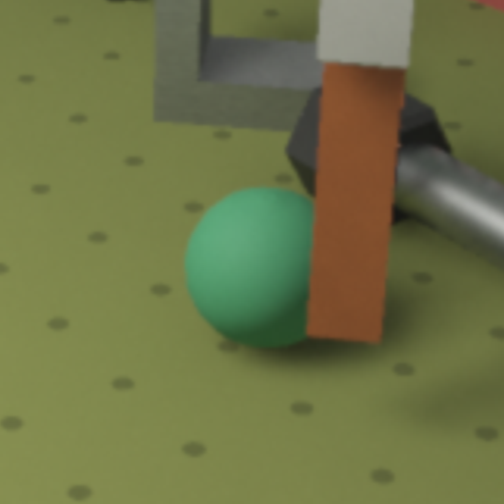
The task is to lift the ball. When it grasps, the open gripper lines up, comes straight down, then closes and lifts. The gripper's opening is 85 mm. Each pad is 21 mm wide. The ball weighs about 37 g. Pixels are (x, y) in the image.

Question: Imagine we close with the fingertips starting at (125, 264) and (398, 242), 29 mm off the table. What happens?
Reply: It's held firmly, and lifts cleanly.
